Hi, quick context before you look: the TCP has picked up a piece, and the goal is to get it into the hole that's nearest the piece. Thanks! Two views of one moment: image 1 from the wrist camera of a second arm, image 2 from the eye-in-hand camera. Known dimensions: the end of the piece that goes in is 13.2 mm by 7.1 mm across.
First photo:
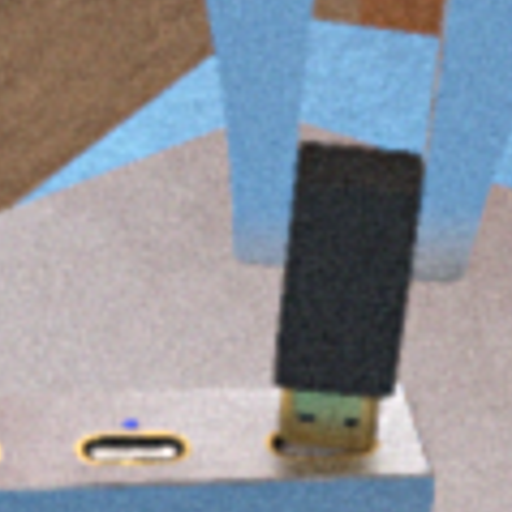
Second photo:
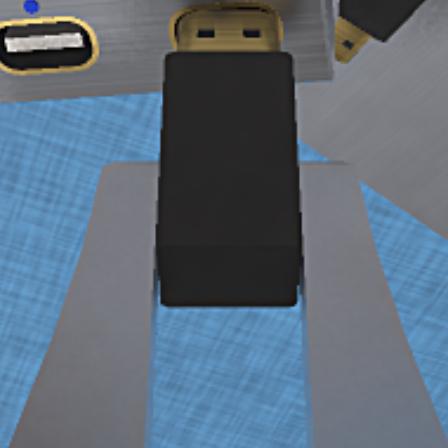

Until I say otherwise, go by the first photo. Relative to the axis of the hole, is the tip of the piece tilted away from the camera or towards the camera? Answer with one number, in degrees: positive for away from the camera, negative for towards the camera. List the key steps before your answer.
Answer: If it were straight, the piece would be seen about 62° from end-on
It's seen about 55° from end-on
Its rear end leans 62 - 55 = 7° towards the camera, so its tip points away from the camera
Final answer: 7
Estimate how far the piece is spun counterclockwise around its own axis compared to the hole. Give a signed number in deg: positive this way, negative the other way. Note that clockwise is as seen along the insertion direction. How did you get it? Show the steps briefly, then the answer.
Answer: Across its tip, its midline runs from (276, 428) to (376, 438)
Matched to the hole, that would run from (276, 432) to (375, 434)
So it's rolled about 8° clockwise
Final answer: -8
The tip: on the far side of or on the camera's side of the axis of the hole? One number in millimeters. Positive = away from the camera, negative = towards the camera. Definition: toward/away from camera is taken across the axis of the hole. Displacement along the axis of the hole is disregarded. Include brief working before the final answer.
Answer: The first photo: tip at (326, 433), hole at (322, 442)
The second photo: tip at (228, 30), hole at (225, 32)
Let g be the gap along the axis, d the offset away from the first photo's camera, and s the offset to the right in the first photo
s ≈ 0.5 mm
In the first photo it looks 1.2 mm out along the axis: 0.88 g + 0.47 d = 1.2
In the second photo it looks -0.3 mm out along the axis: 0.57 g - 0.82 d - 0.09 s = -0.3
Solving: g = 0.9 mm, d = 0.9 mm
Final answer: 0.9
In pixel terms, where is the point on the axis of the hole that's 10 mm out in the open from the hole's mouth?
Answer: (324, 375)
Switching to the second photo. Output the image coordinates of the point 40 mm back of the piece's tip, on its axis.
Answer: (229, 273)
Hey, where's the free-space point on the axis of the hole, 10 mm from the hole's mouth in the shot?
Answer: (219, 77)
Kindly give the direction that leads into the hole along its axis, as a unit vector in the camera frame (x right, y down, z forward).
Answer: [0.07, -0.61, 0.79]
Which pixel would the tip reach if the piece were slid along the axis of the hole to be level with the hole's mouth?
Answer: (229, 26)
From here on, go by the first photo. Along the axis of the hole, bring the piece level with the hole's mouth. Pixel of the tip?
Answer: (326, 439)
